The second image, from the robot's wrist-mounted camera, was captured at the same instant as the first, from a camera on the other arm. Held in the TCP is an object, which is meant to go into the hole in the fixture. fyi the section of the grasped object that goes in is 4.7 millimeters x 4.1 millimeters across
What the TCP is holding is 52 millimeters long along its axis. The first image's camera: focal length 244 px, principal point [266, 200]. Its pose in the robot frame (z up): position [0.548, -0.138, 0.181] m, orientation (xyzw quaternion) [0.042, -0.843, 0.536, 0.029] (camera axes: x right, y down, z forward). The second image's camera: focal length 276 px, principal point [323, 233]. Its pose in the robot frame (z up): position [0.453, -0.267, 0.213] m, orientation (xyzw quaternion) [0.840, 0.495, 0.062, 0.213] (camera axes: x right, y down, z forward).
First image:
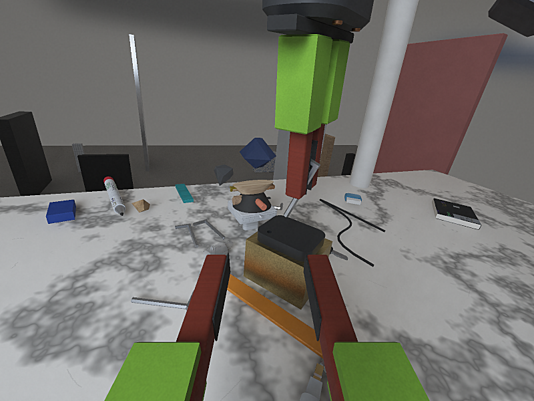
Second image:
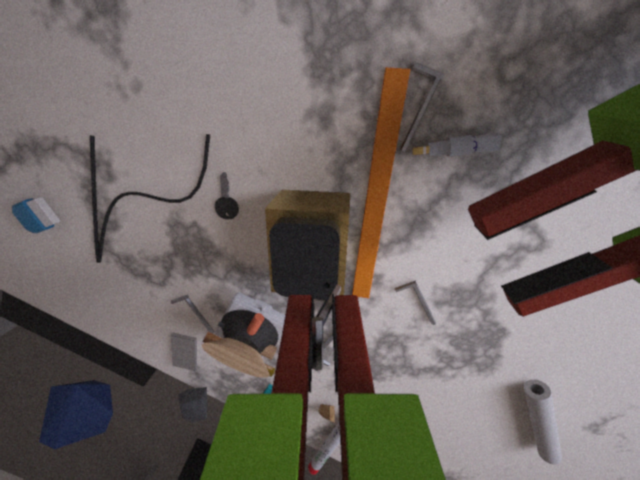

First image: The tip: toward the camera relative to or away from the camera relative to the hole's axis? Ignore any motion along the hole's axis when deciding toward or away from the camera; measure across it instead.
Toward
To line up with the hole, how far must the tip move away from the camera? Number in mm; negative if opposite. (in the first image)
16
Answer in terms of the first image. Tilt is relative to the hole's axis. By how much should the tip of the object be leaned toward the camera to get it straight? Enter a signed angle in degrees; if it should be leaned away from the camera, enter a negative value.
3°
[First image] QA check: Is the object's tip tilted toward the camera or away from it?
The tip is tilted 3° away from the camera.
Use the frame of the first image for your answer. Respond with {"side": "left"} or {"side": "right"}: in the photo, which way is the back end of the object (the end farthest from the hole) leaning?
{"side": "right"}
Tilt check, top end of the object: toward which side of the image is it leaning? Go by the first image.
Right
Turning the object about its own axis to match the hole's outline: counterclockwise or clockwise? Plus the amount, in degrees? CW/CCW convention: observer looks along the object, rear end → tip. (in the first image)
Hard to tell from this view: probably between 18 degrees clockwise and 20 degrees counterclockwise. I'd look again from closer, or from another side.
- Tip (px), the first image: [285, 215]
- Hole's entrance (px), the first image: [269, 231]
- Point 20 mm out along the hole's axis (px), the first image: [271, 213]
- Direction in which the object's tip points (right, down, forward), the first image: [-0.42, 0.78, 0.46]
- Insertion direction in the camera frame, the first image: [-0.09, 0.90, 0.42]
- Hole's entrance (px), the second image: [326, 285]
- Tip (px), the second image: [337, 288]
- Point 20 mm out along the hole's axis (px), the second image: [323, 304]
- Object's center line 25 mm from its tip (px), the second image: [329, 303]
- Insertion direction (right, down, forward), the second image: [0.11, -0.42, 0.90]
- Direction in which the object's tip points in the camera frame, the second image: [0.20, -0.09, 0.97]
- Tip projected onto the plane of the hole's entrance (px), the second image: [339, 262]
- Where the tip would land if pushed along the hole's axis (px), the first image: [281, 243]
